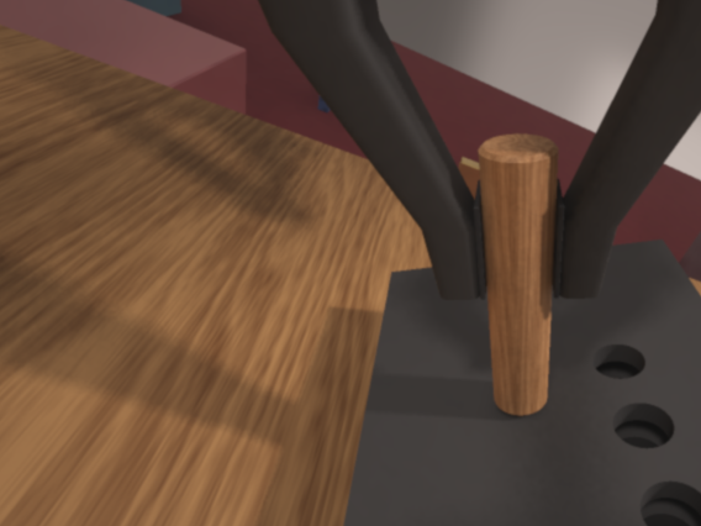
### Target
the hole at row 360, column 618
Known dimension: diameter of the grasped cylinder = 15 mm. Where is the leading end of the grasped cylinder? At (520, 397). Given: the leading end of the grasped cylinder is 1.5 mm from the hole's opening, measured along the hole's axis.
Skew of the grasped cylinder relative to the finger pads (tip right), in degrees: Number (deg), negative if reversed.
0

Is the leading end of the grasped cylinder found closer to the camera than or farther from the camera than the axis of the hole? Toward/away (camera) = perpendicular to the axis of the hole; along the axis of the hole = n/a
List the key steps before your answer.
Tip at (520, 397), hole at (618, 360)
Gap along the axis ≈ 1.5 mm
Pushed straight in, it lands at (520, 401)
Its miss has a component of 41.0 px closer to the camera
Scale that way ≈ 2.35 px/mm
Offset = 41.0 / 2.35 = 17.4 mm
Answer: closer

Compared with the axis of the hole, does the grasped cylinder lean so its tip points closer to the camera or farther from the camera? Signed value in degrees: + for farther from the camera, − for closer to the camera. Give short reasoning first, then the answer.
If it were straight, the grasped cylinder would be seen about 44° from end-on
It's seen about 45° from end-on
Its back end leans 45 - 44 = 1° farther from the camera, so its tip points closer to the camera
Answer: -1

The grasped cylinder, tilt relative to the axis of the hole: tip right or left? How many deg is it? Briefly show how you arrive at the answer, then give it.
Tip at (520, 397)
50 mm back along its center line: (519, 229)
If it were straight, that would be at (503, 232)
The difference has a component of 15.1 px right
At about 4.73 px/mm, that's 15.1 / 4.73 = 3.2 mm
Its back end leans asin(3.2 / 50) = 4° that way, so its tip points left
Answer: left, 4°
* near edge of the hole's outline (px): (620, 378)
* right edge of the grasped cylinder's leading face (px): (544, 399)
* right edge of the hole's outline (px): (645, 360)
